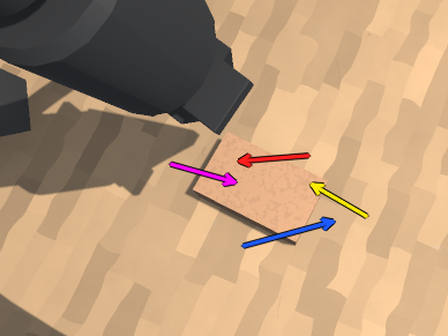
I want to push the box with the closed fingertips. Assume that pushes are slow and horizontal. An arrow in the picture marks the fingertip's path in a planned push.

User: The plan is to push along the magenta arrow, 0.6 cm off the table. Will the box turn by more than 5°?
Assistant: No.
